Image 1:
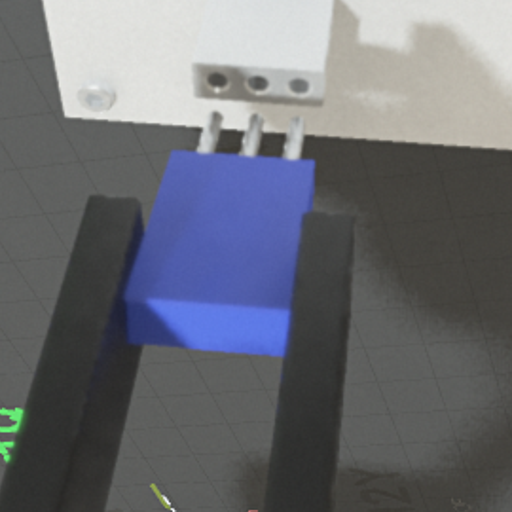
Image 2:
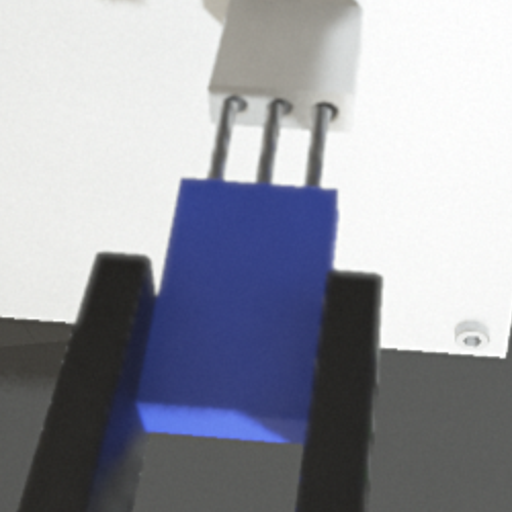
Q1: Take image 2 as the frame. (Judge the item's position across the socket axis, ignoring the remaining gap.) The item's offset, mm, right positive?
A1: -0.6 mm
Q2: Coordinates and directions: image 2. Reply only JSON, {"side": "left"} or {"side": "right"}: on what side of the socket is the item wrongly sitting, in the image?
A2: {"side": "left"}
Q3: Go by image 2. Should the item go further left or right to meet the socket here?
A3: right
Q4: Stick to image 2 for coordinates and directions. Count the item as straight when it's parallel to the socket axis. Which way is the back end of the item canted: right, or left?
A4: It's canted right.
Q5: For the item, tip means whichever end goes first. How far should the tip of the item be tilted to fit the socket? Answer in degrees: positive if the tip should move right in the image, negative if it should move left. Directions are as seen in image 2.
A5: +2°
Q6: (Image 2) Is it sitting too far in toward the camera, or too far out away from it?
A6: Too far in toward the camera
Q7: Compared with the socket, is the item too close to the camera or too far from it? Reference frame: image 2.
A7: Too close
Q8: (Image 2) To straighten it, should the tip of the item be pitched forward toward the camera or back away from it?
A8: The tip should be pitched back away from the camera.
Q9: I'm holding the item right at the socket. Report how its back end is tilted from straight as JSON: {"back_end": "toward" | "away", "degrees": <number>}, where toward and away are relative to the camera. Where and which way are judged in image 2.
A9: {"back_end": "away", "degrees": 11}
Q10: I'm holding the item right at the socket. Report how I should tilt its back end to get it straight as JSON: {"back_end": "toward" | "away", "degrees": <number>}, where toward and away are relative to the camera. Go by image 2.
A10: {"back_end": "toward", "degrees": 11}
